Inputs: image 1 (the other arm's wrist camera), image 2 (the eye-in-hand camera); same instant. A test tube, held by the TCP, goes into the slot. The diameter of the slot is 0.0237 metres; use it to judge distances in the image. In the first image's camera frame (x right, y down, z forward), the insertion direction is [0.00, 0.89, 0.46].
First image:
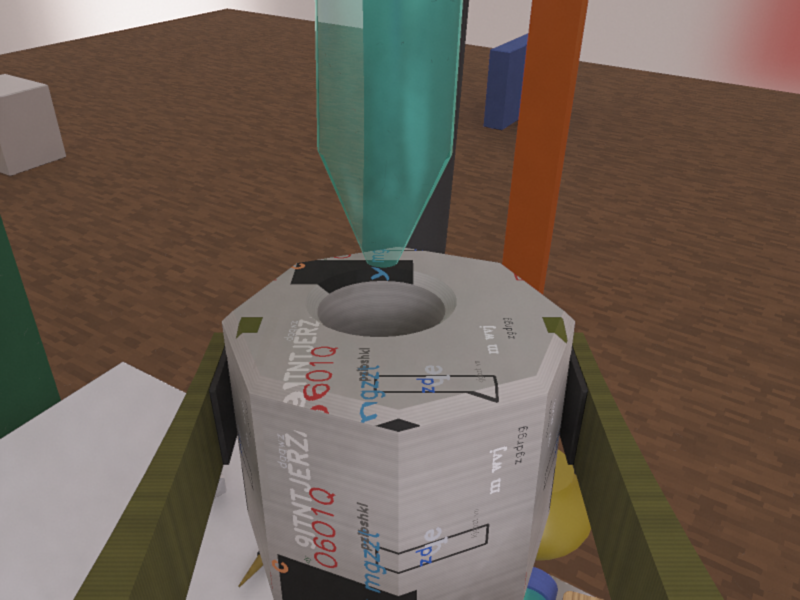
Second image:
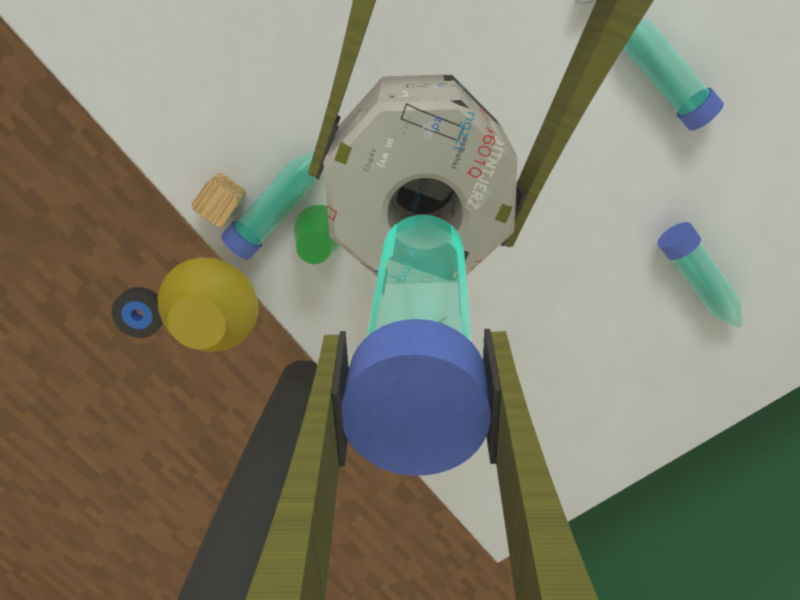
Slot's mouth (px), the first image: (381, 299)
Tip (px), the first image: (382, 261)
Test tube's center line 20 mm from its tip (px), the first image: (384, 150)
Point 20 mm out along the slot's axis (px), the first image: (379, 194)
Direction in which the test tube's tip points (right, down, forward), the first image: [-0.03, 0.90, 0.44]
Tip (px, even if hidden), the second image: (424, 226)
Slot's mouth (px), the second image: (425, 216)
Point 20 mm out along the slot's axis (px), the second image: (426, 241)
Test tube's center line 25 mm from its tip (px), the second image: (422, 260)
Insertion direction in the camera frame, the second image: [0.01, -0.46, 0.89]
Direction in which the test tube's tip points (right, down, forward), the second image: [0.05, -0.46, 0.88]
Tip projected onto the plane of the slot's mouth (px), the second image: (423, 217)
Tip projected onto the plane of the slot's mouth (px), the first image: (382, 297)

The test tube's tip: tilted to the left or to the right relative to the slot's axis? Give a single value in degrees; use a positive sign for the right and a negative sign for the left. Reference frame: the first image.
-2

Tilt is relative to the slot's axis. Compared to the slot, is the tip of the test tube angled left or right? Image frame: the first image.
Left.

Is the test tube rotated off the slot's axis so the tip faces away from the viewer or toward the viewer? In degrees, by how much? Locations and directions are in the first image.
1° toward

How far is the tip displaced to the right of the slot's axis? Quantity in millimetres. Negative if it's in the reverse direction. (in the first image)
0.2
